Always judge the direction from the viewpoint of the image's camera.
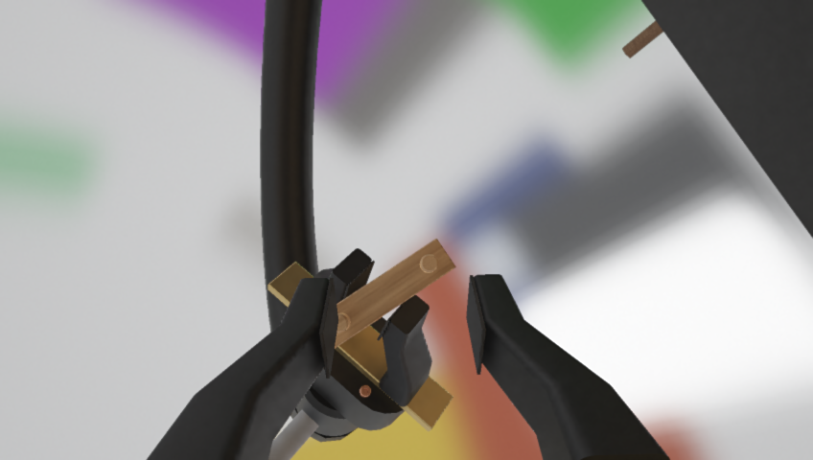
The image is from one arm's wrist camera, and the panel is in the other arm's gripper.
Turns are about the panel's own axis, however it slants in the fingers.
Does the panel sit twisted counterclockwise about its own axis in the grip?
No
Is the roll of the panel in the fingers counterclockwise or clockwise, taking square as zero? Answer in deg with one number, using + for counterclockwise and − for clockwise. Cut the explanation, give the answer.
-17
